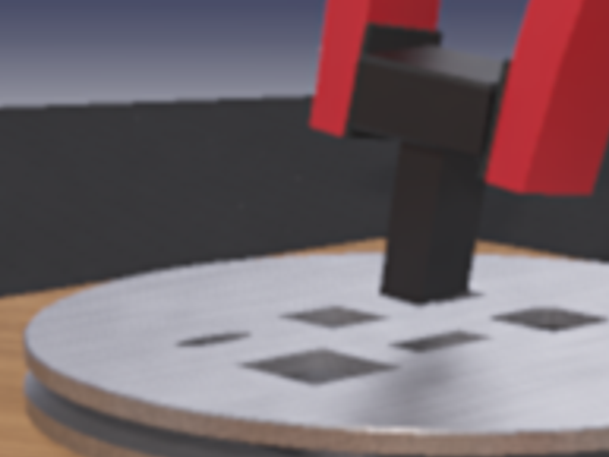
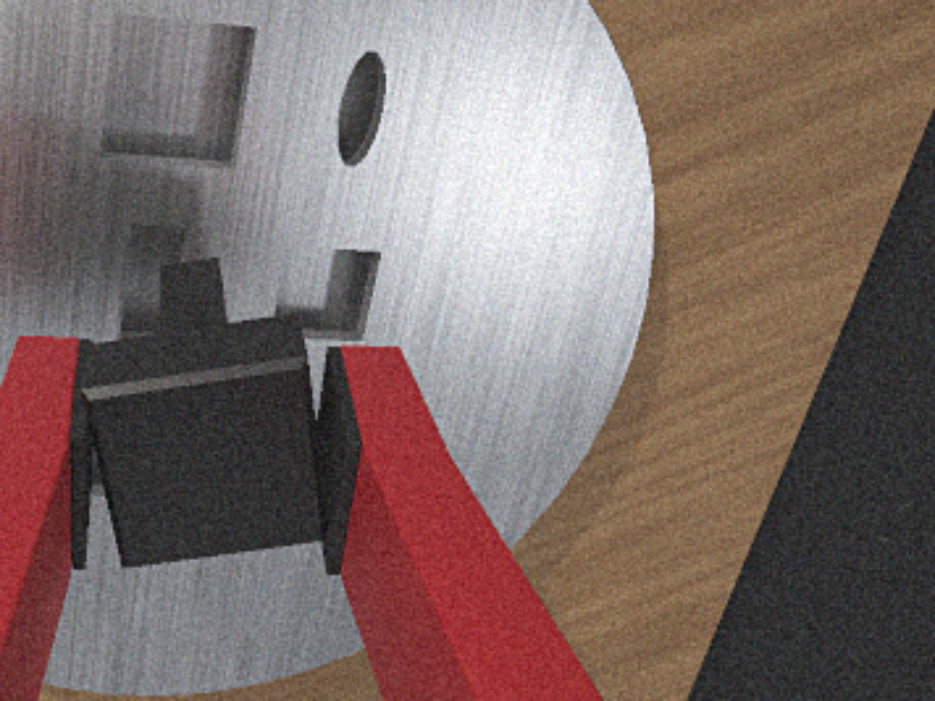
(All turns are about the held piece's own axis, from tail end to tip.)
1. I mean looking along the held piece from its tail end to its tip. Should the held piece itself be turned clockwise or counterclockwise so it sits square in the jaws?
clockwise
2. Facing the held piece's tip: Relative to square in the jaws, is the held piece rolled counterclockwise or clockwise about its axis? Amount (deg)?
12 degrees clockwise
